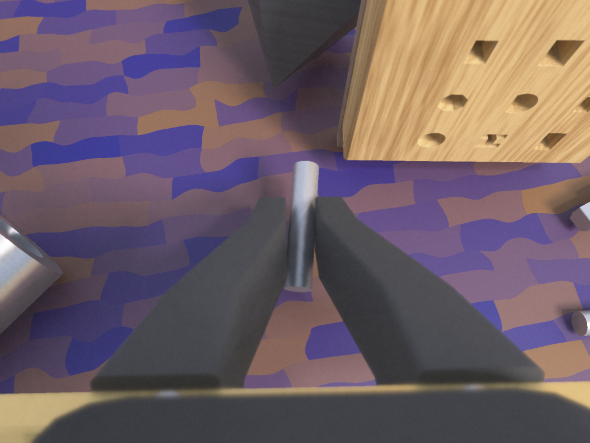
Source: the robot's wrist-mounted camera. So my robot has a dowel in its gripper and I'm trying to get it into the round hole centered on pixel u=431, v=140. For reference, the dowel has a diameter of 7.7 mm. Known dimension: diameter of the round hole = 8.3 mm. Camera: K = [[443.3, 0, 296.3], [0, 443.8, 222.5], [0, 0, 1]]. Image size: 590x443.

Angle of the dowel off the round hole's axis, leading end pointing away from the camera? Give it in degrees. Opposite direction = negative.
-1
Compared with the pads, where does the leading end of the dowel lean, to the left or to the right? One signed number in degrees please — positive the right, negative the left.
5
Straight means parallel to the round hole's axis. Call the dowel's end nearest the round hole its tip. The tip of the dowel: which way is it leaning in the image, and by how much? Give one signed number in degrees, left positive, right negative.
-4°
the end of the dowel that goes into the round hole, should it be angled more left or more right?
left
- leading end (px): [306, 166]
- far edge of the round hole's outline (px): [430, 147]
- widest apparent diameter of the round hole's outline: 28 px
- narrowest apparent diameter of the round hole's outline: 14 px
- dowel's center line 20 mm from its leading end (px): [302, 229]
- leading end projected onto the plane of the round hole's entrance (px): [306, 141]
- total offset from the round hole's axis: 38.7 mm
